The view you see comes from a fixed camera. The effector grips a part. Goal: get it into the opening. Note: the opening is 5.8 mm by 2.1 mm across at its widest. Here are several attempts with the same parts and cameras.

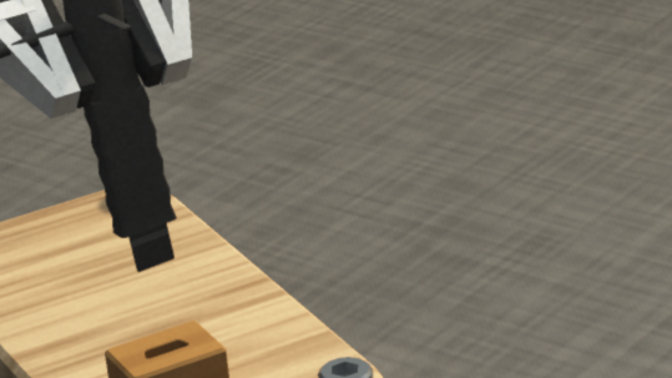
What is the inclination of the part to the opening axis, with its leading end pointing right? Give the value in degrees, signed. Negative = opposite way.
5
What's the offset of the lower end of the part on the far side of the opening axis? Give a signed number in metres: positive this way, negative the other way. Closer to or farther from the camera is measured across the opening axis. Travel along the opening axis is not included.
-0.0002
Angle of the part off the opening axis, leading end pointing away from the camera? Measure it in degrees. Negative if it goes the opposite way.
-6
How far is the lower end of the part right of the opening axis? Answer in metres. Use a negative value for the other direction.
0.0001
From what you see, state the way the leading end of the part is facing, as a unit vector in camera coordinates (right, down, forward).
[0.19, 0.90, 0.38]

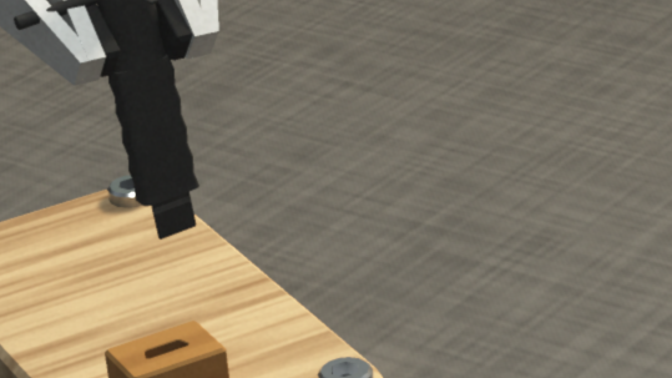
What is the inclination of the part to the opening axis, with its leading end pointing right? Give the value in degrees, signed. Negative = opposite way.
5
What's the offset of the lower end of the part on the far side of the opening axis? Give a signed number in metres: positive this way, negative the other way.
0.0012
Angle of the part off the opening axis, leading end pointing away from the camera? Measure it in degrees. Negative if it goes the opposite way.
-3
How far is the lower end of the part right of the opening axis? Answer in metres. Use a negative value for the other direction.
0.0032
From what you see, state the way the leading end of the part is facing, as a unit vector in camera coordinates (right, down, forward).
[0.18, 0.89, 0.43]

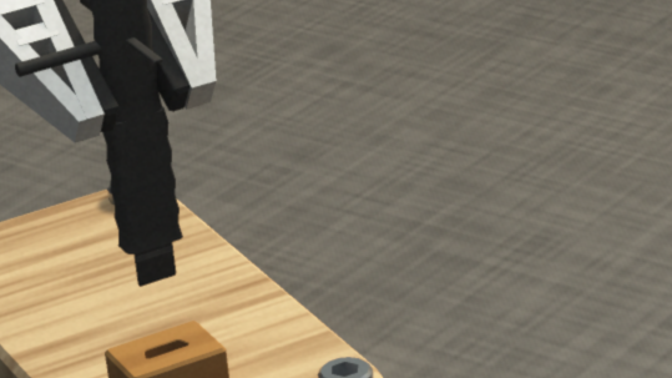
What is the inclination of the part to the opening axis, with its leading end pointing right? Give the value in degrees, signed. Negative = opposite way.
0
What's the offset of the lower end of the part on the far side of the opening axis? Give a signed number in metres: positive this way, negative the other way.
0.0000
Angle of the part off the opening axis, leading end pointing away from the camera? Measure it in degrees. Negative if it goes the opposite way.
0
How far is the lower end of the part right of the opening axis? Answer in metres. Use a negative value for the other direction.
0.0000
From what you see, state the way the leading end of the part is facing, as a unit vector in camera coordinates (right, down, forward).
[0.09, 0.88, 0.47]

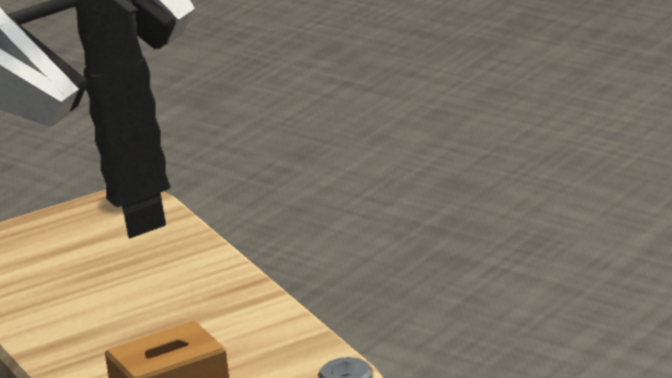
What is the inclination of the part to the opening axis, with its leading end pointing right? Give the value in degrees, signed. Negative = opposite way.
3
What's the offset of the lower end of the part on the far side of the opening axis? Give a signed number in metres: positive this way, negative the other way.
0.0012
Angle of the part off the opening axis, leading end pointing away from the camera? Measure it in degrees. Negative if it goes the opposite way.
1
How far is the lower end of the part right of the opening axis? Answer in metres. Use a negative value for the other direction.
-0.0004
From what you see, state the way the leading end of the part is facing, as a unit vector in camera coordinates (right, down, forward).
[0.13, 0.86, 0.49]

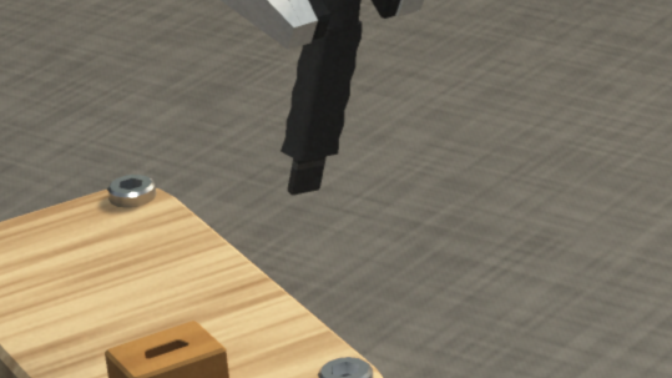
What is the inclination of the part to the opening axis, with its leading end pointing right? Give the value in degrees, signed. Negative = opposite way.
-16
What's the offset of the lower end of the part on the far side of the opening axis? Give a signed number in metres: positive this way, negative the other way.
0.0099
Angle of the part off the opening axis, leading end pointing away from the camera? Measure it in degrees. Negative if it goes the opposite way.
-4
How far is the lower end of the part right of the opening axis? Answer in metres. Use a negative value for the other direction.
0.0190
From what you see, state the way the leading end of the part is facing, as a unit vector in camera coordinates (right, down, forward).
[-0.18, 0.91, 0.38]

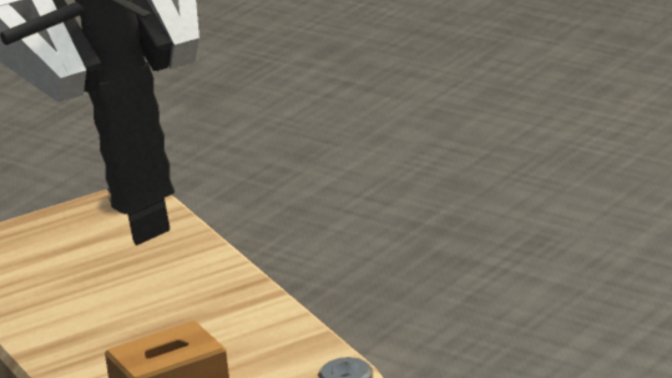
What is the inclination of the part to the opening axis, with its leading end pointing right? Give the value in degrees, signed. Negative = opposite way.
3
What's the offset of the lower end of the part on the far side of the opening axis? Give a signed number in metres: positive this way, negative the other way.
0.0000
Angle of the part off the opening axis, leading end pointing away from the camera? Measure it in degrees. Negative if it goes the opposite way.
1
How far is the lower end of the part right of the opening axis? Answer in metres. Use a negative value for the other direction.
0.0000
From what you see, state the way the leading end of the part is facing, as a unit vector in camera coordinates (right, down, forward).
[0.14, 0.86, 0.49]

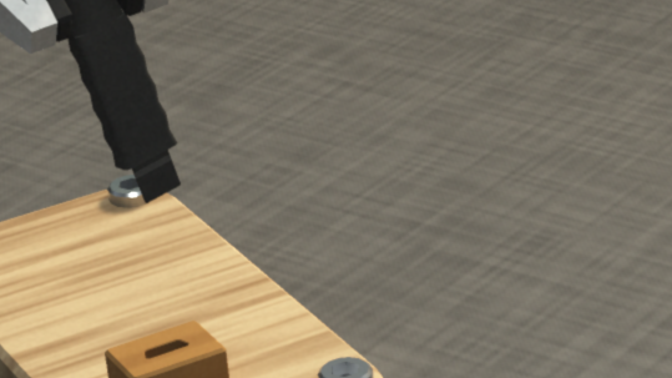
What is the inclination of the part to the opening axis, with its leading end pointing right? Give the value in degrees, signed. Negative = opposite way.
13
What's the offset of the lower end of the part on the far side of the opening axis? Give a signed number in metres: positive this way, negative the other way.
-0.0010
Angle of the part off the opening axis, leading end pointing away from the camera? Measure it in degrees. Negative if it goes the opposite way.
-6
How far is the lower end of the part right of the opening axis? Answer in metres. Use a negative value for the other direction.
0.0020
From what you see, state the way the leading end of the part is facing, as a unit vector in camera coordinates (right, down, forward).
[0.32, 0.87, 0.38]

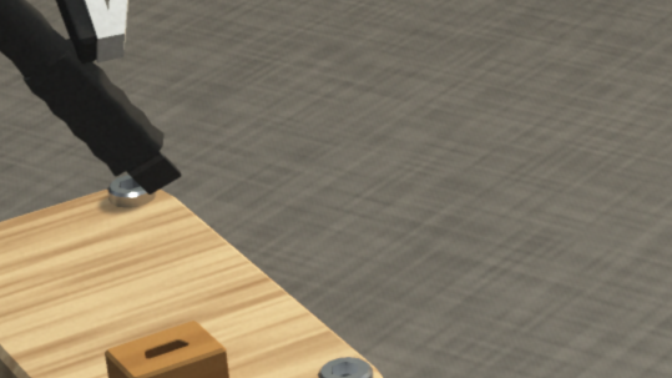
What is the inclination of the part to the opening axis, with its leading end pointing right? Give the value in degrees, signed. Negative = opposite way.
32
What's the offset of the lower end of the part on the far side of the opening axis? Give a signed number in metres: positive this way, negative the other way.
0.0034
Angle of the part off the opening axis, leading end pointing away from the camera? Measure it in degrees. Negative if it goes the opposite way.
6
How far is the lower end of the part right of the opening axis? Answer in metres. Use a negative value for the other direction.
0.0028
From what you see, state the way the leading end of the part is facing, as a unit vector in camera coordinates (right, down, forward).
[0.60, 0.63, 0.50]
